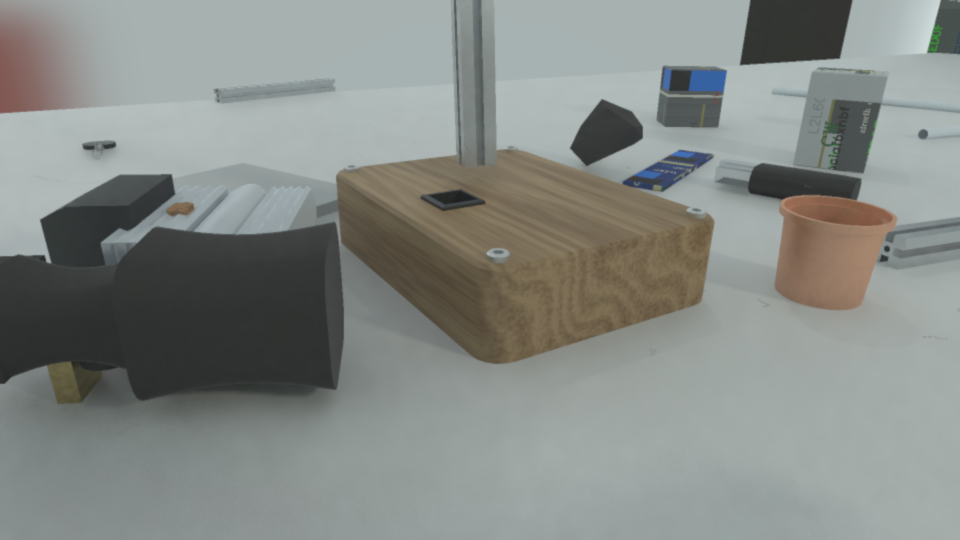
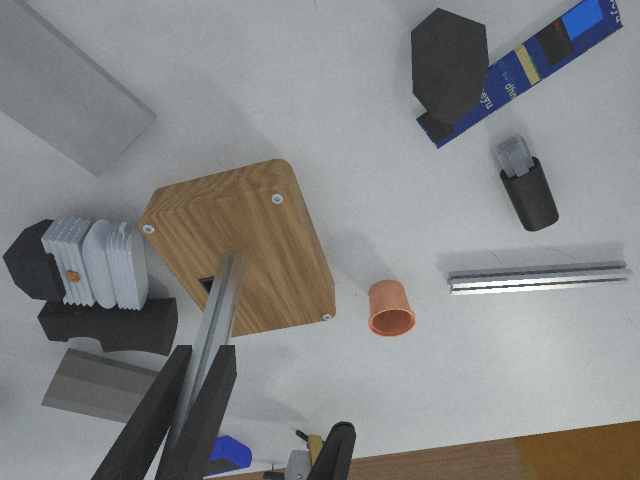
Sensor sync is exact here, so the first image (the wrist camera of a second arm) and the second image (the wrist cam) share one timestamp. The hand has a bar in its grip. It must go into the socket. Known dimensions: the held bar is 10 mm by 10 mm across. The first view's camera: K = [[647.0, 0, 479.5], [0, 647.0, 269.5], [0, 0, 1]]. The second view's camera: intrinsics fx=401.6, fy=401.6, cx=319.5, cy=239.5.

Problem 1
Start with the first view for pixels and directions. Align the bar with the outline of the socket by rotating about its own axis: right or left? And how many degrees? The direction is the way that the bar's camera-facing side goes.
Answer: Right, 15 deg

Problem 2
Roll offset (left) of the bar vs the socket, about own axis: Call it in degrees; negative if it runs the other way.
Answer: 15

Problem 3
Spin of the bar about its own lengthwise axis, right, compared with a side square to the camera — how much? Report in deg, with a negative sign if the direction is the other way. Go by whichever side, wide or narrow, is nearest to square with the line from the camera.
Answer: 16

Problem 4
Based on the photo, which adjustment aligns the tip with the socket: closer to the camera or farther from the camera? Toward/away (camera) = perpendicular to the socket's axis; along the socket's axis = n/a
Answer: Closer

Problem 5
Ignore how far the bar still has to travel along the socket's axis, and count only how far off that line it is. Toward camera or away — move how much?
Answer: 25.0 mm toward the camera.

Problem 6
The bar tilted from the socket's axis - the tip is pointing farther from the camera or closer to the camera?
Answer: Closer

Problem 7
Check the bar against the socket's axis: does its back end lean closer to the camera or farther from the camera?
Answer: Farther

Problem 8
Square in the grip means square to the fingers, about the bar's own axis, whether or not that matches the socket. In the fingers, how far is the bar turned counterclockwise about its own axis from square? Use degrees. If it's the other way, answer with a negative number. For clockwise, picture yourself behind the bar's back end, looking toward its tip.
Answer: 0

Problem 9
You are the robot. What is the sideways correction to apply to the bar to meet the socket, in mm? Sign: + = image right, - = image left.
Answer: -6.8 mm

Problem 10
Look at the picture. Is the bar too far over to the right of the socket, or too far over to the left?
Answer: right
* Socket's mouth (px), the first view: (452, 197)
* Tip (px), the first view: (476, 164)
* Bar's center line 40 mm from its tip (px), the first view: (472, 25)
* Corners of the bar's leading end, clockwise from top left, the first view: (456, 163), (487, 160), (496, 165), (464, 168)
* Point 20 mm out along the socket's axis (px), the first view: (452, 123)
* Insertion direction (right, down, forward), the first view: [-0.01, 0.92, 0.39]
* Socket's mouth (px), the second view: (215, 286)
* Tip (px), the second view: (233, 260)
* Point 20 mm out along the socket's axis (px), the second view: (208, 318)
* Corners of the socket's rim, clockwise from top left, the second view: (201, 282), (220, 278), (229, 291), (210, 294)
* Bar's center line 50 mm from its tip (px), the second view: (212, 346)
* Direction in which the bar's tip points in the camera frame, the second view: [0.00, -0.61, 0.79]
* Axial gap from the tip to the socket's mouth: 3.1 mm
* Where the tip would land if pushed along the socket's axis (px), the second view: (234, 255)
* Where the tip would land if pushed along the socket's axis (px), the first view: (476, 174)
